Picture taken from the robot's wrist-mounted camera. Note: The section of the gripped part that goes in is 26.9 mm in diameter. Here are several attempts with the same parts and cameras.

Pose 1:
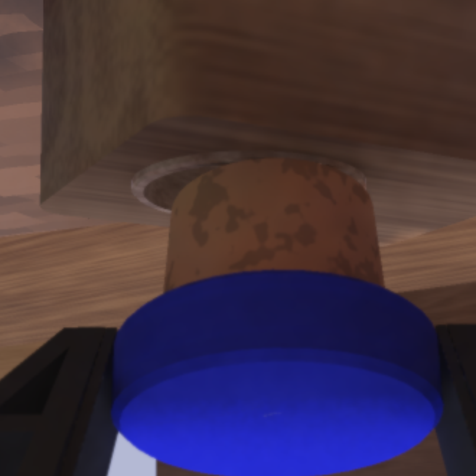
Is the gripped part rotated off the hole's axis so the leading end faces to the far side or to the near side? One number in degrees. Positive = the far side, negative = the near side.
19

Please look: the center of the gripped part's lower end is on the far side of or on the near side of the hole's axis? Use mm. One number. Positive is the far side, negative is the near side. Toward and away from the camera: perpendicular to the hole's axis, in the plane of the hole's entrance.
-4.6

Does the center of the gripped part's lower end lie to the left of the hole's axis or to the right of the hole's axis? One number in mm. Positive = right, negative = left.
2.9
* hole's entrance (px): [248, 194]
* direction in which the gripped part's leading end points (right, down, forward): [-0.01, -0.90, 0.43]

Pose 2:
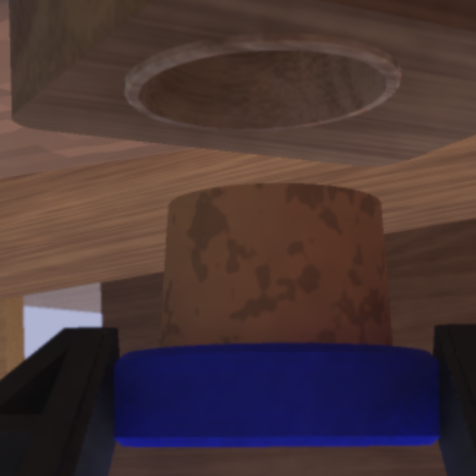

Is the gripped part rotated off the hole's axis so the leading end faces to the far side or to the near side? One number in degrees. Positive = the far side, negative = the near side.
0

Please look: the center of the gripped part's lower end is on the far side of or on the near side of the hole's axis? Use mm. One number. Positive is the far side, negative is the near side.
10.0

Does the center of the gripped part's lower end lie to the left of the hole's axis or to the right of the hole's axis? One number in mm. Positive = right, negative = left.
0.8
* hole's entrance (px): [262, 93]
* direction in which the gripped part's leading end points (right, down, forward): [-0.01, -1.00, 0.08]

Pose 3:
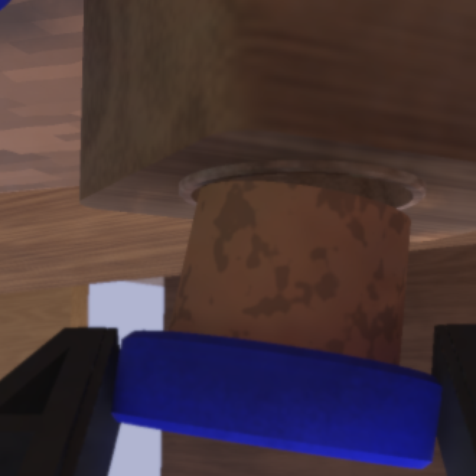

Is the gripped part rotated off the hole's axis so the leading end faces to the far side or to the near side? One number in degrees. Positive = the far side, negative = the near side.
1

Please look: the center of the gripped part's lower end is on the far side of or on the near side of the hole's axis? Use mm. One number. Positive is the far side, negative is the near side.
-5.4

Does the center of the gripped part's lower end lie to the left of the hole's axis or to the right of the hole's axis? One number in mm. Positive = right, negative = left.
0.4
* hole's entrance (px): [301, 198]
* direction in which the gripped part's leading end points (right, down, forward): [0.15, -0.99, 0.06]
